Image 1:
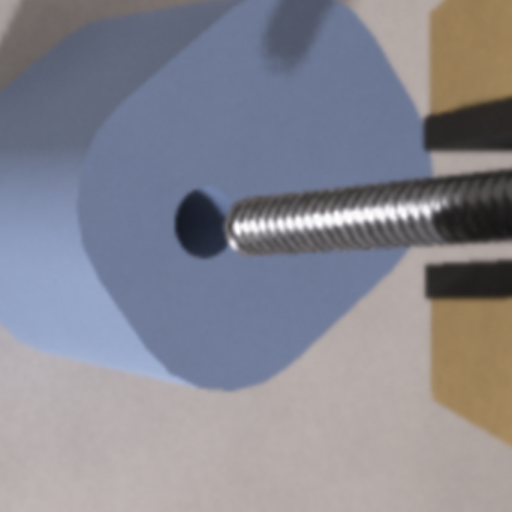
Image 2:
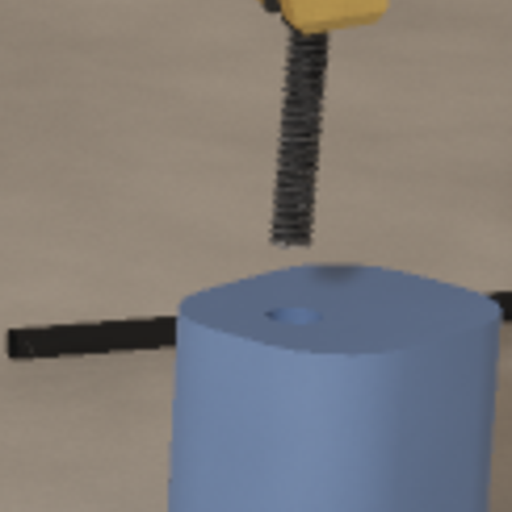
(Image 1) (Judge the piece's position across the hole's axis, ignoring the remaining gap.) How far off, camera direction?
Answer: 1.1 mm too close to the camera.
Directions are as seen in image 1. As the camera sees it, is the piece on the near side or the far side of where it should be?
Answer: the near side
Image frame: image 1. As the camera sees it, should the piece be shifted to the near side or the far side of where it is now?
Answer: the far side
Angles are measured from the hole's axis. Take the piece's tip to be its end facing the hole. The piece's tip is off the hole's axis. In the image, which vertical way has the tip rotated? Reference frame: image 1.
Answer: Down
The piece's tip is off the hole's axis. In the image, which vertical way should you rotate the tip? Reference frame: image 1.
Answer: Up
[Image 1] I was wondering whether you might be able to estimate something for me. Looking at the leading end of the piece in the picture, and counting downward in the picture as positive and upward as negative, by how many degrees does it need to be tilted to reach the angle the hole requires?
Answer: -5°
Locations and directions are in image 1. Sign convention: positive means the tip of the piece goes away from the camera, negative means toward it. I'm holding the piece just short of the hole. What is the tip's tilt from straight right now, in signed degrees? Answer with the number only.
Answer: -3
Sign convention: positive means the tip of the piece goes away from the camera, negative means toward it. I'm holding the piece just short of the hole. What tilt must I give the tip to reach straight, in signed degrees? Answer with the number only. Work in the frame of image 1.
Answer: 3
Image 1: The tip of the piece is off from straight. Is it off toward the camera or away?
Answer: toward
